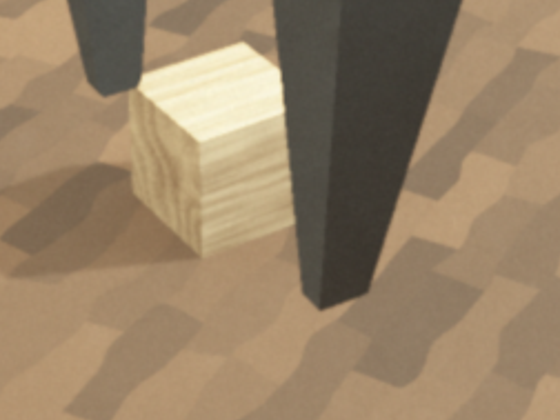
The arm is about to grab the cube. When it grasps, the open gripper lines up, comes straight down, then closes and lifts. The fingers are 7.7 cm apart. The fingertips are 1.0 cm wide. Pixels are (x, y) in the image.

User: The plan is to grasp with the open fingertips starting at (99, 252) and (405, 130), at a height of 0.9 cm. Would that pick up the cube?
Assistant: Yes.
